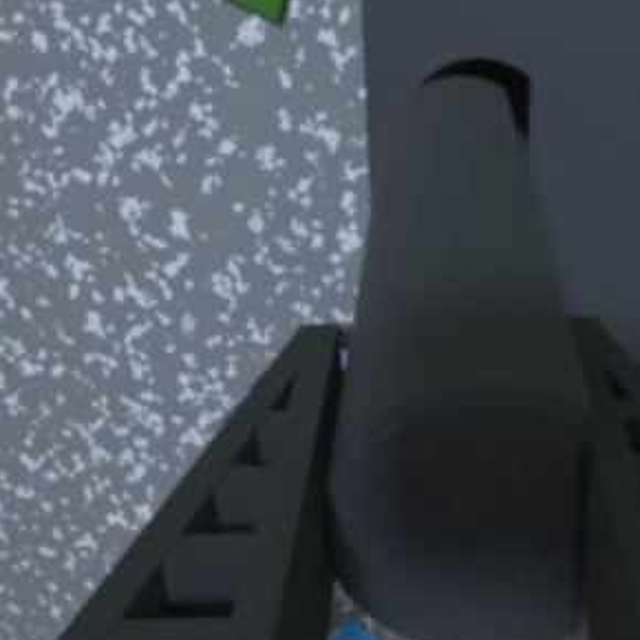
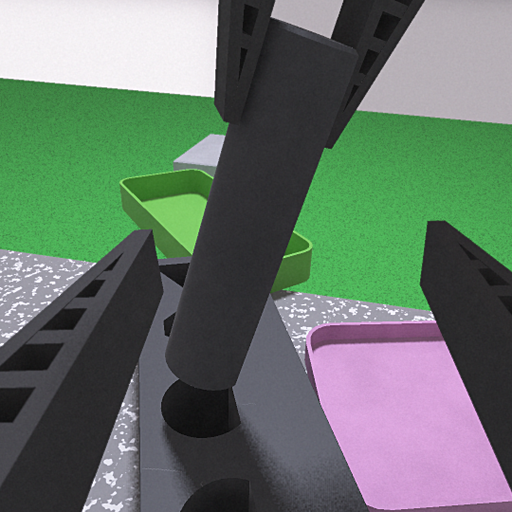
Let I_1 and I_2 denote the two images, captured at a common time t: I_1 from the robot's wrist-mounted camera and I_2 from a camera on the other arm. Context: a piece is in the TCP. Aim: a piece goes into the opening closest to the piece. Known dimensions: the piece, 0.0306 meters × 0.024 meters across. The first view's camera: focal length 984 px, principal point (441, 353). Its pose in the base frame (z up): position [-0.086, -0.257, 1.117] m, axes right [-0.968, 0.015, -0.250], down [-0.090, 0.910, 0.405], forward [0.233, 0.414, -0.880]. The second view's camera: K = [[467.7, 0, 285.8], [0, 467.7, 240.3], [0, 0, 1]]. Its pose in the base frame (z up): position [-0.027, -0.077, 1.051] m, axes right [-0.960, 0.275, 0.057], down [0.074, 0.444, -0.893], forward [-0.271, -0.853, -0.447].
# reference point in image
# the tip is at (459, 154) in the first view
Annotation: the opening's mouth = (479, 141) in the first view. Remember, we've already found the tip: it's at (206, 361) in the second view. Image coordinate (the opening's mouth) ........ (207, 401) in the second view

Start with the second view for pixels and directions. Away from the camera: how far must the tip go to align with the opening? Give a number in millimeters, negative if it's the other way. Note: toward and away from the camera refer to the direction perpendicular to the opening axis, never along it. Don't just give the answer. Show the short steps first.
The second view: tip at (206, 361), opening at (207, 401)
The first view: tip at (459, 154), opening at (479, 141)
Let g be the gap along the axis, d the offset away from the second view's camera, and s the offset to the right in the second view
s ≈ 0.0 mm
In the second view it looks 14.0 mm out along the axis: 0.7 g + 0.71 d = 14.0
In the first view it looks 4.4 mm out along the axis: 0.3 g - 0.75 d - 0.59 s = 4.4
Solving: g = 18.5 mm, d = 1.5 mm
Answer: -1.5

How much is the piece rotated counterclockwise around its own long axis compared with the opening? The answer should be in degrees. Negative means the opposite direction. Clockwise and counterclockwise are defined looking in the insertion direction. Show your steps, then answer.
Across its tip, its midline runs from (176, 359) to (233, 362)
Matched to the opening, that would run from (176, 359) to (233, 362)
So it's rolled about 0°
Answer: 0

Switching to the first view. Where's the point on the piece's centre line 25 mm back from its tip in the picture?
(463, 197)

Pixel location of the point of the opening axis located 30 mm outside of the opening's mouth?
(444, 176)

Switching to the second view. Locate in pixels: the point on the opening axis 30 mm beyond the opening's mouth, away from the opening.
(205, 338)

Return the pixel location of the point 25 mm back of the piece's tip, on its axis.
(223, 307)

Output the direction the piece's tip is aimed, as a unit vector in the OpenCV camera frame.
[-0.32, 0.85, 0.42]

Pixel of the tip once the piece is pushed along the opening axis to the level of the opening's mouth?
(206, 398)

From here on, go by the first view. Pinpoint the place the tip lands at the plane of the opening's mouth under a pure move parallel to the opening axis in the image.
(480, 134)

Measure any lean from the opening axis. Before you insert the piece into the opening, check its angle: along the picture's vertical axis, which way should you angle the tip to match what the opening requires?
Down

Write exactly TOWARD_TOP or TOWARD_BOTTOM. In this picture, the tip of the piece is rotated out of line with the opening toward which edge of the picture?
TOWARD_TOP
